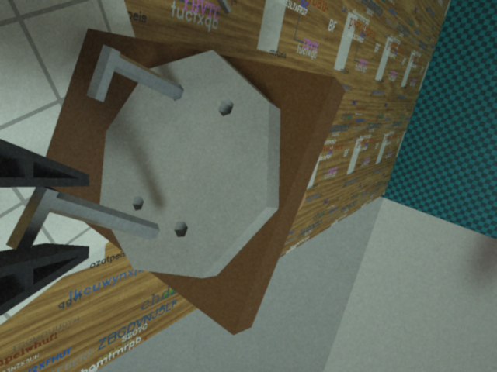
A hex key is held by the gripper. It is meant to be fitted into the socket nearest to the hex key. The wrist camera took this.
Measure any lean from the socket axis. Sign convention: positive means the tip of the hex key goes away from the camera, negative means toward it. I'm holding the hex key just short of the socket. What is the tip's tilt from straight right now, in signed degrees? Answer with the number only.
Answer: -1.7
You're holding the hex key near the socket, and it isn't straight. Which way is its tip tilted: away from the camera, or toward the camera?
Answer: toward
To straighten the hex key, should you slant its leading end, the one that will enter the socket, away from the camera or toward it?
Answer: away
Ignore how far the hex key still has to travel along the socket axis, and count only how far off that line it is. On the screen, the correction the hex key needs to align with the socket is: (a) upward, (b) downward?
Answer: (a) upward
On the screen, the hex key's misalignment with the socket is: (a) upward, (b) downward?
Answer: (b) downward
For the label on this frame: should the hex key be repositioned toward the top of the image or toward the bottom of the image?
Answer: Top
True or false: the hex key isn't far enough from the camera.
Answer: False
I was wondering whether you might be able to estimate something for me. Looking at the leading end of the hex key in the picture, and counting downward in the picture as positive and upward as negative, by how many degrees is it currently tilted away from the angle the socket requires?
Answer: +12.5°
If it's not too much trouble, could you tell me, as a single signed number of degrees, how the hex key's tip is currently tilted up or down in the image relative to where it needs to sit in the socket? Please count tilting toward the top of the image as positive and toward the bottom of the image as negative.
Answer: -12.5°
